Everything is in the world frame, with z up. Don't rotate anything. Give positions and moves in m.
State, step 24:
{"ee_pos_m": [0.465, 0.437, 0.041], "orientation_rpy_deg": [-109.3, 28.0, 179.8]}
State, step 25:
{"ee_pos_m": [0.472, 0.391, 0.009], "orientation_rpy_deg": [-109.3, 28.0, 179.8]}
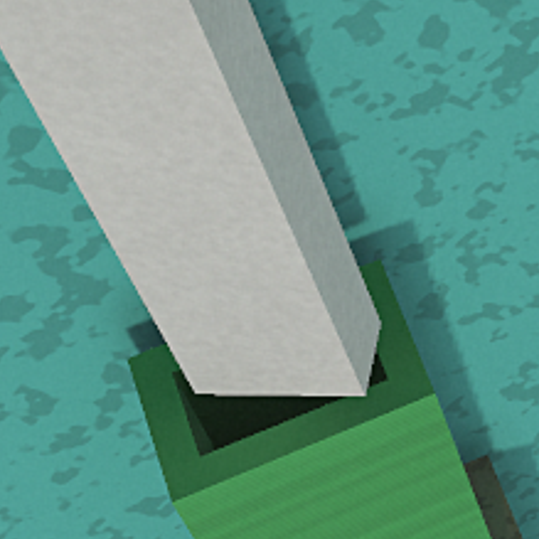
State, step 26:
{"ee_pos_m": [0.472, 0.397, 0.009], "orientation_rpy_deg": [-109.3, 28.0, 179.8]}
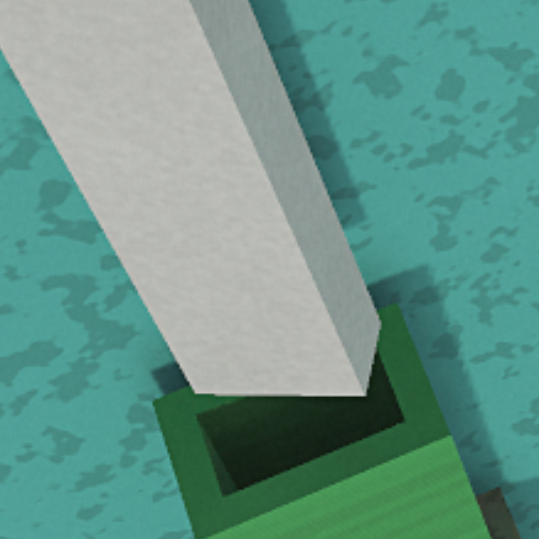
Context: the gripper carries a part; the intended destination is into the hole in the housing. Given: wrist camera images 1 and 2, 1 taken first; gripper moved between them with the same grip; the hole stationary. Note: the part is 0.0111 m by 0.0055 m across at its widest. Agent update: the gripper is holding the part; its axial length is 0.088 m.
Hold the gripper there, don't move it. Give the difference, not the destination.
[0.000, 0.000, 0.000]
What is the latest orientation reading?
[-109.3, 28.0, 179.8]
